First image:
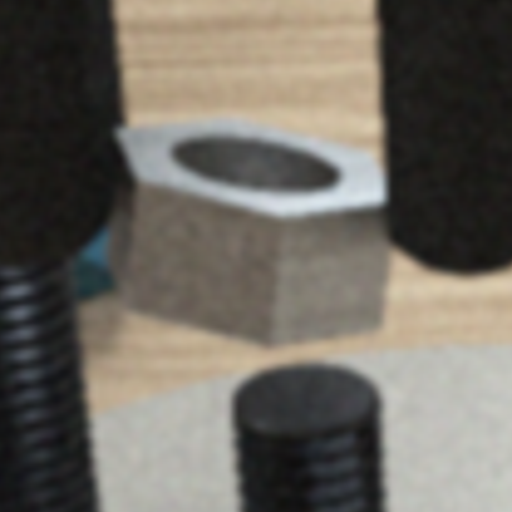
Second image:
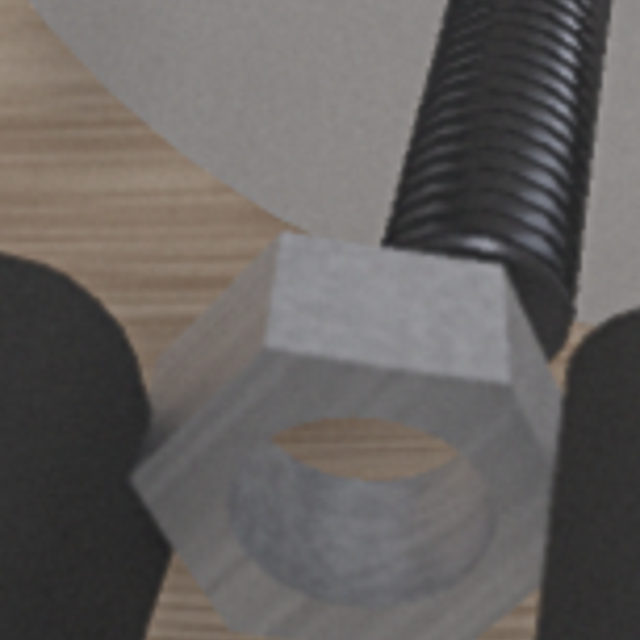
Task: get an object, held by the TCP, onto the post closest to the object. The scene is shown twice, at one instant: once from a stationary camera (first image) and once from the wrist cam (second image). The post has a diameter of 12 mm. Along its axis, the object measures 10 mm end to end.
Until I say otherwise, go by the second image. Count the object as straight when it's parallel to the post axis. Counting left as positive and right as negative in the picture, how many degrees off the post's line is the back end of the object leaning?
-7°
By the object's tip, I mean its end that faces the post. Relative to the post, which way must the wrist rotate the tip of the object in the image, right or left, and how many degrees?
Right, 7 degrees
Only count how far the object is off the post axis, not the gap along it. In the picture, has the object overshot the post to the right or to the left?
It has overshot to the left.
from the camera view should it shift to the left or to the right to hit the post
to the right
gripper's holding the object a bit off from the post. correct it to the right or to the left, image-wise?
to the right
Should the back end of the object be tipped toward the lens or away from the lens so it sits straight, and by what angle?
Away from the lens, 10°
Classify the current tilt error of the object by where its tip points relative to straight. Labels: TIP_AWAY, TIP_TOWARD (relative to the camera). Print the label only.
TIP_AWAY
